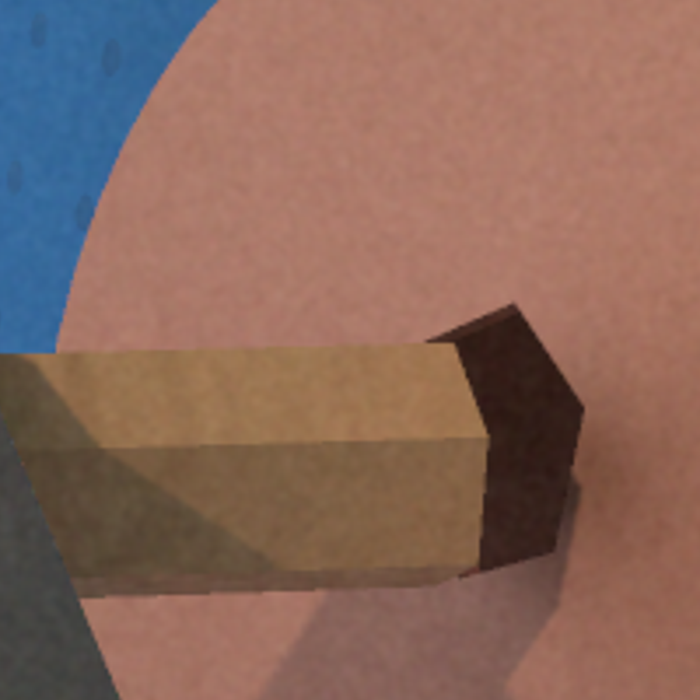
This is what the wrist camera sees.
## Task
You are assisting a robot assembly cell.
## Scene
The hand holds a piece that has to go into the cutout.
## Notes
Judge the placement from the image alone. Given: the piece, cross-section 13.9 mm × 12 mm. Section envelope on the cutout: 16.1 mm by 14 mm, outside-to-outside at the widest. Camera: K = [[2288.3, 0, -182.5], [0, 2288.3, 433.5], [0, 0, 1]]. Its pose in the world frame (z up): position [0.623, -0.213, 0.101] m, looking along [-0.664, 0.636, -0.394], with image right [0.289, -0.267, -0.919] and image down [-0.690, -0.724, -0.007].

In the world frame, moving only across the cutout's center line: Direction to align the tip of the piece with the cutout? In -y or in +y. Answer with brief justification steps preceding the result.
Move down in the image ≈ -1.3 mm, along [-0.69, -0.73, 0.00]
Move away from the camera ≈ 1.8 mm, along [-0.73, 0.69, 0.00]
y: -1.3 × -0.73 + 1.8 × 0.69 = 2.2 mm
Answer: +y
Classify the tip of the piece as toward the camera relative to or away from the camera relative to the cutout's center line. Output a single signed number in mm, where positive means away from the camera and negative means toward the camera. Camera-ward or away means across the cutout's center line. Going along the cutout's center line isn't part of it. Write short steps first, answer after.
Tip at (444, 466), cutout at (486, 442)
Gap along the axis ≈ 4.3 mm
Pushed straight in, it lands at (507, 466)
Its miss has a component of 21.7 px toward the camera
Scale that way ≈ 12.03 px/mm
Offset = 21.7 / 12.03 = 1.8 mm
Answer: -1.8
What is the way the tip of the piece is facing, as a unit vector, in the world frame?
[0.26, -0.20, -0.94]
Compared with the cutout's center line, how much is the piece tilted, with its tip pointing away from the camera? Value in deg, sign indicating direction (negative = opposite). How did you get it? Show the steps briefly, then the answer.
If it were straight, the piece would be seen about 52° from end-on
It's seen about 71° from end-on
Its rear end leans 71 - 52 = 19° away from the camera, so its tip points toward the camera
Answer: -19
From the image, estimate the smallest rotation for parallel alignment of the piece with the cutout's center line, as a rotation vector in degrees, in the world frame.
[12, 15, 0]
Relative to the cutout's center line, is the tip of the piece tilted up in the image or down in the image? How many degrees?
up, 2°
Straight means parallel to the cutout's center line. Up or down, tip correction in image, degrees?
Down 2°
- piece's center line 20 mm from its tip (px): (79, 477)
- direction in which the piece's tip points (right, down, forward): [1.00, -0.03, 0.07]
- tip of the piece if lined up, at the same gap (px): (422, 442)
